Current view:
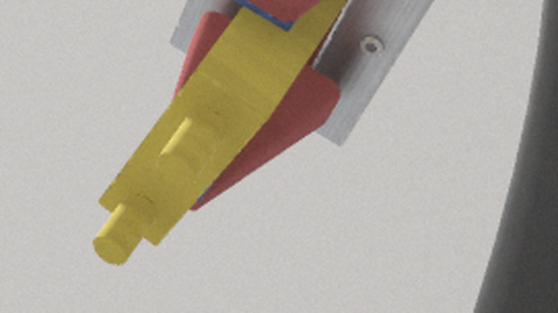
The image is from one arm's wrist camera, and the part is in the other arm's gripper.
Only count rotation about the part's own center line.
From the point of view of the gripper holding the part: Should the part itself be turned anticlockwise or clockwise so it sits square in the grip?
clockwise

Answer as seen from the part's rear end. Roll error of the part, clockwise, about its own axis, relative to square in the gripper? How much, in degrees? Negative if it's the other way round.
-8

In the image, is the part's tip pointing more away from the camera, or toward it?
toward
